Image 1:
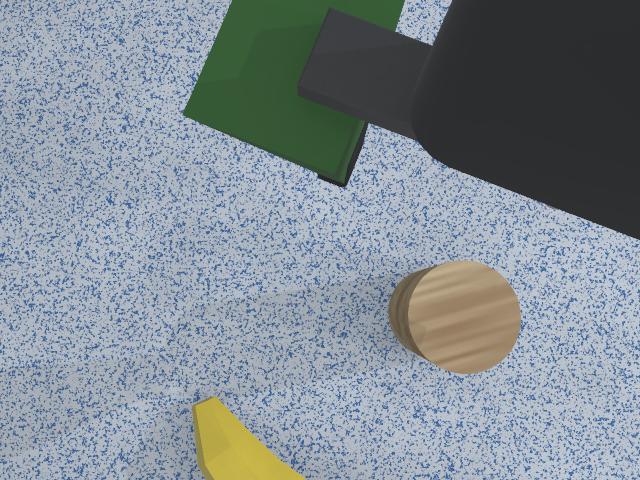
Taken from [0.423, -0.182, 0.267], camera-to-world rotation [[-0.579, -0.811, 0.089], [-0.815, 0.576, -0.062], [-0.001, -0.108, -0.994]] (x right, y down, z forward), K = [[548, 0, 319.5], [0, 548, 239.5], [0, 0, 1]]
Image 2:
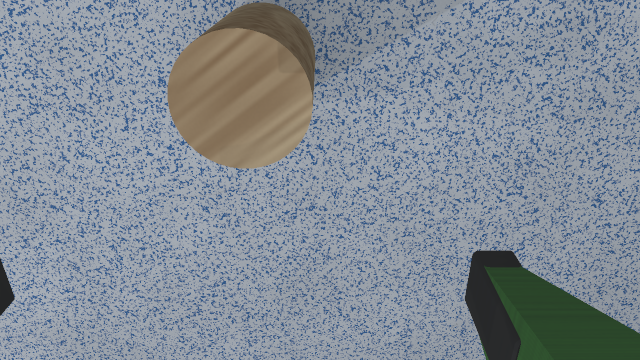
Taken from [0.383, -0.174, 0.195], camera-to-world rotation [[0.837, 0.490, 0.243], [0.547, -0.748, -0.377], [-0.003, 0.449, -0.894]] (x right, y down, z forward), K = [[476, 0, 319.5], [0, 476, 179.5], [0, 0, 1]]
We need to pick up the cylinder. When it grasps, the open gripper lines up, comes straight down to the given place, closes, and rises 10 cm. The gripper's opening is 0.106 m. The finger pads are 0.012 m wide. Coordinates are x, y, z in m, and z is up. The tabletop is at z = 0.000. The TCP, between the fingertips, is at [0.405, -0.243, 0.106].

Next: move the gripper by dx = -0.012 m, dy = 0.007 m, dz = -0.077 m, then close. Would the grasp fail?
No.

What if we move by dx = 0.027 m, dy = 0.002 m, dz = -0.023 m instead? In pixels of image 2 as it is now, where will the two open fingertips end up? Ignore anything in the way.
[150, 260] and [521, 261]

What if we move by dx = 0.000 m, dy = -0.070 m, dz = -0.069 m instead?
[54, 284] and [310, 285]
